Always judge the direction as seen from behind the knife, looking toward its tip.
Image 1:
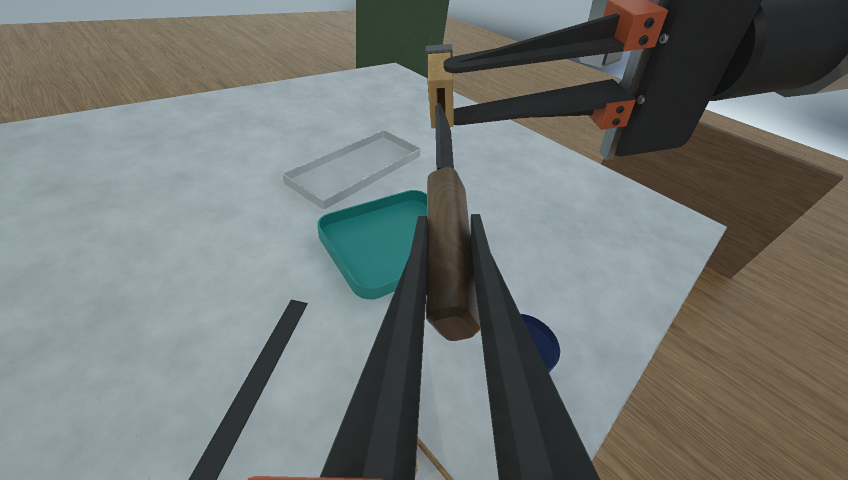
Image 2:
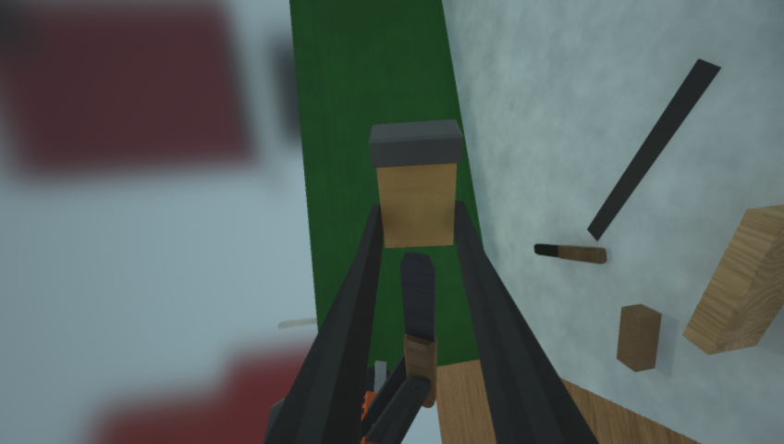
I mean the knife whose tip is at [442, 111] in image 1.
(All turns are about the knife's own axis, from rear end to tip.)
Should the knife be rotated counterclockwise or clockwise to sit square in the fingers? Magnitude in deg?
21° clockwise
